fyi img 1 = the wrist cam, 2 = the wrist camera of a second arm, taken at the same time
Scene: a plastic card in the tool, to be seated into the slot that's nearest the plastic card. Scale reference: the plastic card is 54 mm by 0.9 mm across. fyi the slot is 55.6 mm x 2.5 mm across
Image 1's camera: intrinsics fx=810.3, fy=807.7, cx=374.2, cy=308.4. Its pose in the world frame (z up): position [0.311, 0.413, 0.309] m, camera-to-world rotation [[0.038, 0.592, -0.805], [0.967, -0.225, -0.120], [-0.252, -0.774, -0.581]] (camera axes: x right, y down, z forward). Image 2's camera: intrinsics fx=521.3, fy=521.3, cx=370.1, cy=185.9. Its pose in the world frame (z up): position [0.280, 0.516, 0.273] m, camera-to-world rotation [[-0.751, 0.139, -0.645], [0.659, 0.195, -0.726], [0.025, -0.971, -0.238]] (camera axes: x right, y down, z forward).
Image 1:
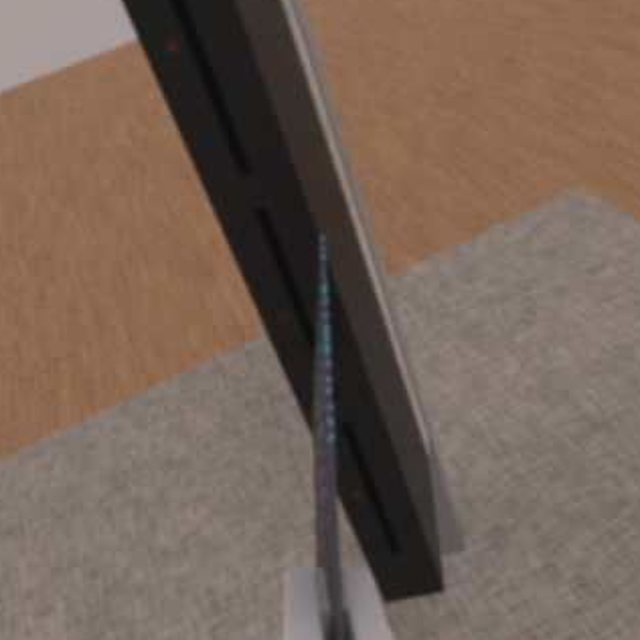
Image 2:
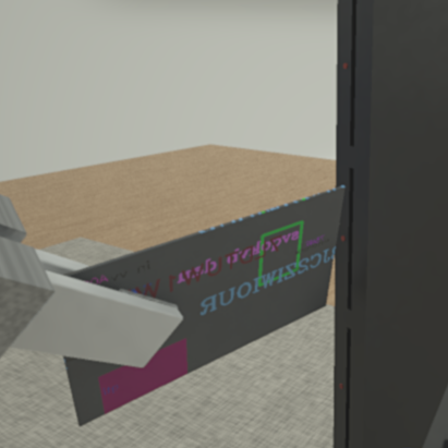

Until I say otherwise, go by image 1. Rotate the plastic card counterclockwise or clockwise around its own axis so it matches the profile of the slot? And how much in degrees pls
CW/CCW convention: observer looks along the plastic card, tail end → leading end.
Counterclockwise, 19 degrees
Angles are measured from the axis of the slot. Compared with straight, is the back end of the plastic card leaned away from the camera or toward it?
Away from the camera
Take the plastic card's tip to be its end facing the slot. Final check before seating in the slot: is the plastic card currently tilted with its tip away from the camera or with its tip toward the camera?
It is tilted with its tip 6° toward the camera.
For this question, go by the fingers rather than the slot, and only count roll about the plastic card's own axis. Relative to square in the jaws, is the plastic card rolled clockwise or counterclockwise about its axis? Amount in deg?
0 degrees
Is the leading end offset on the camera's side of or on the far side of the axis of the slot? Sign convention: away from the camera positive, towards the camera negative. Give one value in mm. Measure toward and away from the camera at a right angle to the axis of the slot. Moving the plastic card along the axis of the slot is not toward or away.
-1.7
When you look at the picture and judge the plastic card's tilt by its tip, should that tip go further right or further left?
The tip should go further right.
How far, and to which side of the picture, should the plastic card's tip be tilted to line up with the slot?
3° to the right
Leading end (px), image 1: (318, 336)
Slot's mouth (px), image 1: (301, 311)
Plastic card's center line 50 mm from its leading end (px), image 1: (324, 542)
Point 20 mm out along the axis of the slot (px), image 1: (297, 369)
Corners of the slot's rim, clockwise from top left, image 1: (254, 209), (265, 206), (340, 397), (330, 400)
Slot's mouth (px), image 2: (350, 241)
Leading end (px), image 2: (334, 250)
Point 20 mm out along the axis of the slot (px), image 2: (305, 253)
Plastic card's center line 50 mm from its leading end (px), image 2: (200, 305)
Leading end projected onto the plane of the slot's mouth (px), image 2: (357, 243)
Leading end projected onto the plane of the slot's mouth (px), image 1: (318, 306)
